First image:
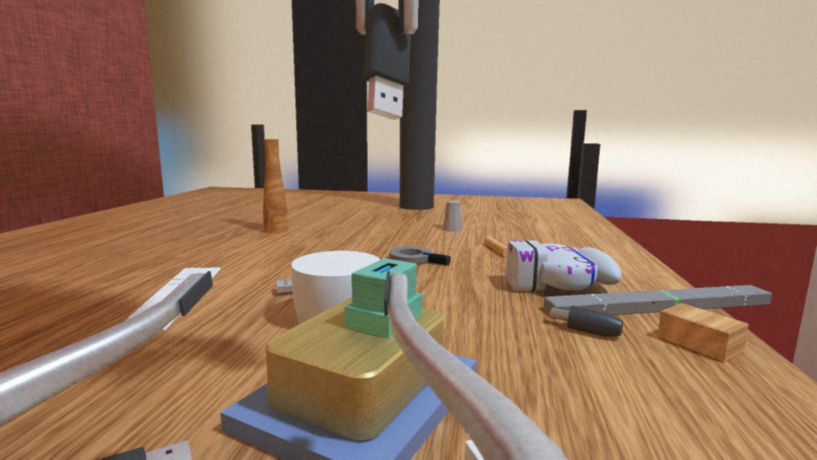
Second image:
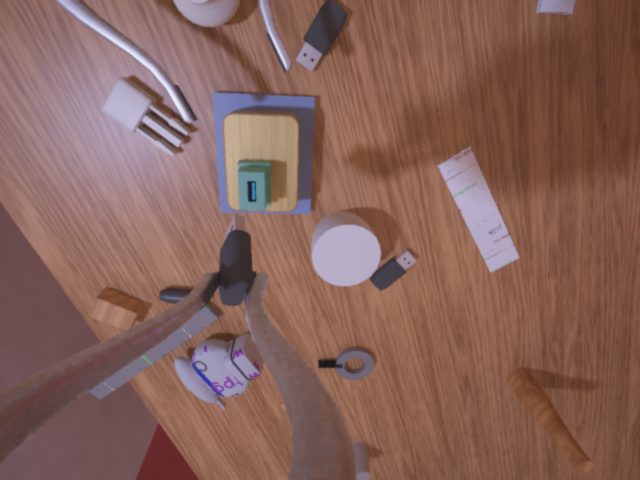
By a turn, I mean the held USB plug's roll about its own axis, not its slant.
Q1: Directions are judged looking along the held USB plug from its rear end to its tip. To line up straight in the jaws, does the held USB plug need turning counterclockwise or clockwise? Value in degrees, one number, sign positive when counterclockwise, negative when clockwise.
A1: +29

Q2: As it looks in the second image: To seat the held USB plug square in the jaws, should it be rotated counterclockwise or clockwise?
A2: counterclockwise
